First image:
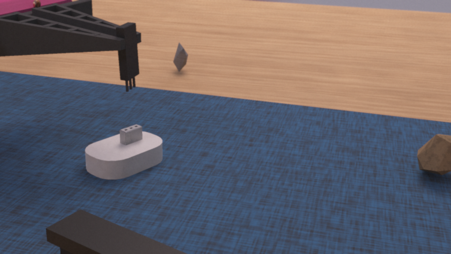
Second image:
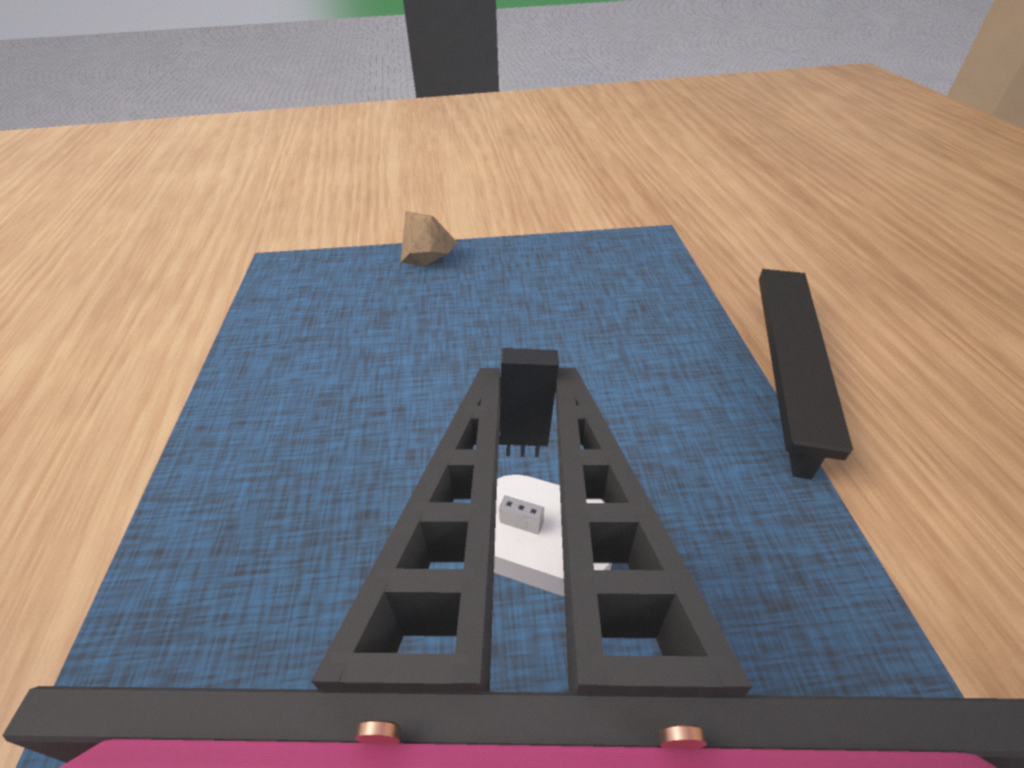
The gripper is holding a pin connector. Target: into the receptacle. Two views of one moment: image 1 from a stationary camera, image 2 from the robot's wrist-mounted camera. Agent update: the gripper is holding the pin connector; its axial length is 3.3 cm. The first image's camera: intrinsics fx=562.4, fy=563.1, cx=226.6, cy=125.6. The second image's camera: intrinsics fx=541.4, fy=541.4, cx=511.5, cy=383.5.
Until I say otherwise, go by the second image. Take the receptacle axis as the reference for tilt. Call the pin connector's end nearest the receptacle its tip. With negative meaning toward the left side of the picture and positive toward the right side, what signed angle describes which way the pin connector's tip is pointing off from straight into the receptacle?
-3°
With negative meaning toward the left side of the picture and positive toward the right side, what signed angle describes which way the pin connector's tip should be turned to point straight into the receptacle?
+3°
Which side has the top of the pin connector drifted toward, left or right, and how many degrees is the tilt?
Right, 3°
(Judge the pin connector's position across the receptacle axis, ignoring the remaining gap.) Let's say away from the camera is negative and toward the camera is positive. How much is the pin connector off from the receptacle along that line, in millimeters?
-0.9 mm
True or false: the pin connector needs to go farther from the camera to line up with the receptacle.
False
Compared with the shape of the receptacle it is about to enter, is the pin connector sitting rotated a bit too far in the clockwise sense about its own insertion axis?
No
